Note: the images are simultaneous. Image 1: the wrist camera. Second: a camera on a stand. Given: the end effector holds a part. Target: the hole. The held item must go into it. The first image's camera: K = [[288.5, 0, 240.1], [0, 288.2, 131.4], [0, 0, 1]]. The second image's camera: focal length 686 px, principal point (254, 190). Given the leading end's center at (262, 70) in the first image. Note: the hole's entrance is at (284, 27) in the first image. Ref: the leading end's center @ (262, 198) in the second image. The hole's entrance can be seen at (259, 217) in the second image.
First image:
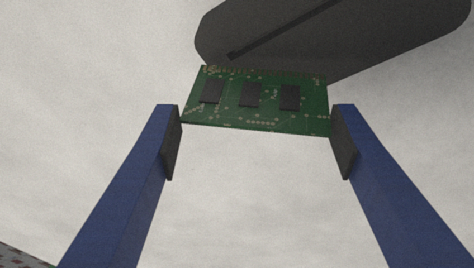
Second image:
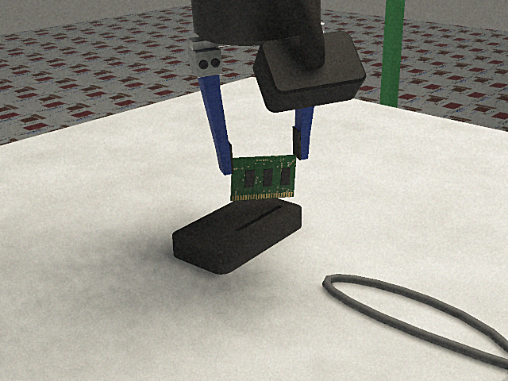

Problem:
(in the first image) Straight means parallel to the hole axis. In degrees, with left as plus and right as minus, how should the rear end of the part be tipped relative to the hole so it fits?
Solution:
-5°
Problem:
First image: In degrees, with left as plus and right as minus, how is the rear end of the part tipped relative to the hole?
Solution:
+5°
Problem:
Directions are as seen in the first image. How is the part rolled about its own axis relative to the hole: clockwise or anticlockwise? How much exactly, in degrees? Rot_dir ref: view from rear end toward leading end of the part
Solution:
Clockwise, 32°
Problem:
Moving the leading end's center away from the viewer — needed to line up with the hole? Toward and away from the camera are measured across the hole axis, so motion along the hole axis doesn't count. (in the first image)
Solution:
No
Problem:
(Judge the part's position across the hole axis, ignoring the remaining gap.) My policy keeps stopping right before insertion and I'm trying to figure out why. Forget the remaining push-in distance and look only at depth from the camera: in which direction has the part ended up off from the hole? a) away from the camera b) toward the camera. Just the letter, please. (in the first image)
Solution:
a
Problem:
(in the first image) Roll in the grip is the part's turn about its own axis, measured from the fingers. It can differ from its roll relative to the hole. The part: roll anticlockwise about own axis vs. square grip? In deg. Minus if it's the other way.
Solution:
0
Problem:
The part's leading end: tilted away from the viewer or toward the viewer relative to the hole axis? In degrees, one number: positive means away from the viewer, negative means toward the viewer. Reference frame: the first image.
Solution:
-3
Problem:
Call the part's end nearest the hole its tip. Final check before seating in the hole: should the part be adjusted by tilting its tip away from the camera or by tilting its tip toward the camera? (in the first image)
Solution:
It should be adjusted by tilting its tip 3° away from the camera.
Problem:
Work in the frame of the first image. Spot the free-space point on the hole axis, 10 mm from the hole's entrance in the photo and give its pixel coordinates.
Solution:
(285, 39)
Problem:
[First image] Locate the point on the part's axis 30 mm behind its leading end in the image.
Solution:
(254, 123)
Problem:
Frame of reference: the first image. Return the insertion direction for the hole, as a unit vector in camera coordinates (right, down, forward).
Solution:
[0.05, -0.69, 0.72]
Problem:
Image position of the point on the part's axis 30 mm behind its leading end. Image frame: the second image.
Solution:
(264, 159)
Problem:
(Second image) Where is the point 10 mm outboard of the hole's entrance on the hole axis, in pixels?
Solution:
(259, 205)
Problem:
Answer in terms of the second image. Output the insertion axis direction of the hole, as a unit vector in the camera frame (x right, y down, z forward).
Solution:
[0.01, 0.92, 0.40]
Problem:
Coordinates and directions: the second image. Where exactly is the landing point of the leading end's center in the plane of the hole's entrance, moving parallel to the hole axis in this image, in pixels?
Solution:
(262, 208)
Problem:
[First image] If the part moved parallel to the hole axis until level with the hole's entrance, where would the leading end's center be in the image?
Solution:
(262, 60)
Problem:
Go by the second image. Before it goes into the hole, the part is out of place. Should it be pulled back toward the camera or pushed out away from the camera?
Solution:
Pulled back
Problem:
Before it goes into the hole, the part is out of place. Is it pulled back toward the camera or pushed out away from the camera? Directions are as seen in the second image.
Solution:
Pushed out
